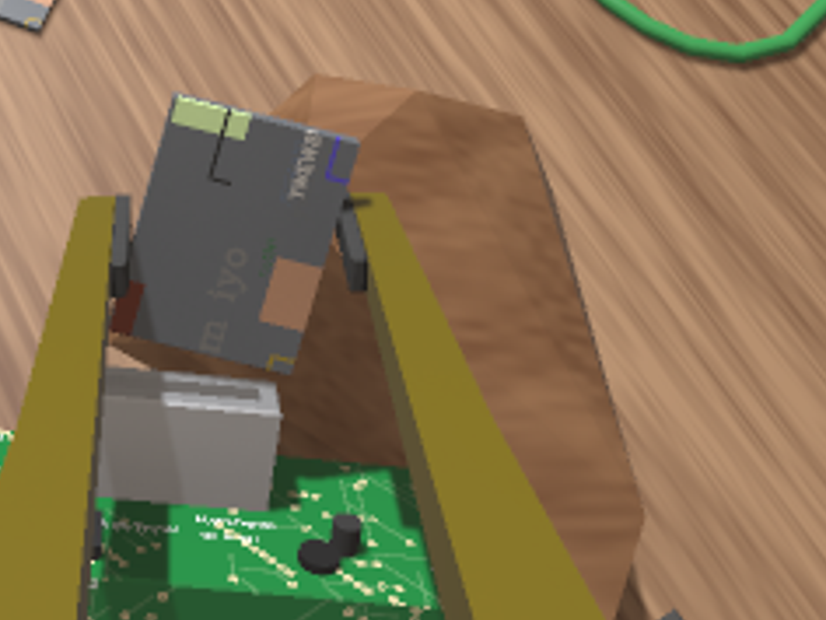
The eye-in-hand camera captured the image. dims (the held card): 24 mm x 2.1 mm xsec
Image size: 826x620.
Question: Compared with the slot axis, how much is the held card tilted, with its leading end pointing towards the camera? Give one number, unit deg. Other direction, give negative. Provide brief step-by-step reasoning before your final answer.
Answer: If it were straight, the held card would be seen about 62° from end-on
It's seen about 65° from end-on
Its back end leans 65 - 62 = 3° further from the camera, so its leading end points nearer to the camera
Answer: 3

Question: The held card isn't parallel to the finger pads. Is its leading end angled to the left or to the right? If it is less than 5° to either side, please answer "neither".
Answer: left

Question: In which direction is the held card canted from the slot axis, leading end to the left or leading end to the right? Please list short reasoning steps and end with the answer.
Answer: Leading end at (199, 350)
30 mm back along its center line: (262, 131)
If it were straight, that would be at (230, 128)
The difference has a component of 33.0 px to the right
At about 8.07 px/mm, that's 33.0 / 8.07 = 4.1 mm
Its back end leans asin(4.1 / 30) = 8° that way, so its leading end points to the left
Answer: left

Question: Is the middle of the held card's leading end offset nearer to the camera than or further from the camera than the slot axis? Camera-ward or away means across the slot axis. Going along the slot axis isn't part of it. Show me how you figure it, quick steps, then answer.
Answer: Leading end at (199, 350), slot at (162, 385)
Gap along the axis ≈ 3.6 mm
Pushed straight in, it lands at (195, 375)
Its miss has a component of 14.3 px further from the camera
Scale that way ≈ 4.09 px/mm
Offset = 14.3 / 4.09 = 3.5 mm
Answer: further

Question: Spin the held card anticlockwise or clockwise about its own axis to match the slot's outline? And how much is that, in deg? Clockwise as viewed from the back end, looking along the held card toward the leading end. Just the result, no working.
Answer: anticlockwise, 1°
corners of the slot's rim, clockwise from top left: (64, 369), (258, 388), (260, 400), (63, 382)
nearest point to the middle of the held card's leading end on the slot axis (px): (166, 359)
